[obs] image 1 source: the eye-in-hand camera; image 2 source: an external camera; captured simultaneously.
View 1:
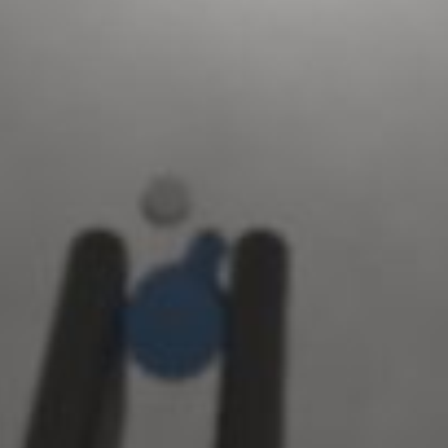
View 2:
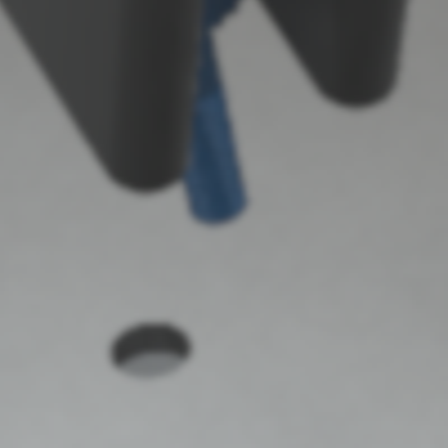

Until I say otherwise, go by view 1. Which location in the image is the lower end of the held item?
(209, 247)

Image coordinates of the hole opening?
(166, 201)

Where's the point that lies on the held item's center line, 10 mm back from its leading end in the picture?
(188, 293)

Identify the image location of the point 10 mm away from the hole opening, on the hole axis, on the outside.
(155, 241)

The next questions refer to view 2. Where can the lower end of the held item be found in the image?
(218, 206)

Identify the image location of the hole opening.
(150, 349)

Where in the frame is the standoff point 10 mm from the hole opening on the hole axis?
(133, 195)

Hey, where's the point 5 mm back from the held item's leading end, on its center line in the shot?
(202, 130)

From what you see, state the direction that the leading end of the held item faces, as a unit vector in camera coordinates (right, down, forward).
[0.14, 0.72, 0.69]

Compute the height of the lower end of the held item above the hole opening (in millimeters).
8.2

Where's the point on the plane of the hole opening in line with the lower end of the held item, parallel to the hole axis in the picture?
(231, 331)

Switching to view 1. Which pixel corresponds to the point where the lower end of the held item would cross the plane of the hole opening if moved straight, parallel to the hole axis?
(215, 214)

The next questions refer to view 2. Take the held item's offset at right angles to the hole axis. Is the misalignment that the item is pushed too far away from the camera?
Yes

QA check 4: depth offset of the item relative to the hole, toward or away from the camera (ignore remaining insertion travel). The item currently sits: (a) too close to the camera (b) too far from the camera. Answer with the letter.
b

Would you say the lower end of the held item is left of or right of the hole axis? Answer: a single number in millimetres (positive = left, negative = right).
-4.0

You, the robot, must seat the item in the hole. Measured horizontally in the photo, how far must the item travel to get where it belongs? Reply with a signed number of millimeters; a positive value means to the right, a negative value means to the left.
-4.0 mm

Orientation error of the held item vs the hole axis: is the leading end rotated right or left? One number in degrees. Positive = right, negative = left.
5

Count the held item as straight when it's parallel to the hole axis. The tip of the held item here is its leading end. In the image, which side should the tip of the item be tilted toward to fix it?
Left

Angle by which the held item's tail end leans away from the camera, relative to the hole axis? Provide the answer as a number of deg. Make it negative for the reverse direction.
-2

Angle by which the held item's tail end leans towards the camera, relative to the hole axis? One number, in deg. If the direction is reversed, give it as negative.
2
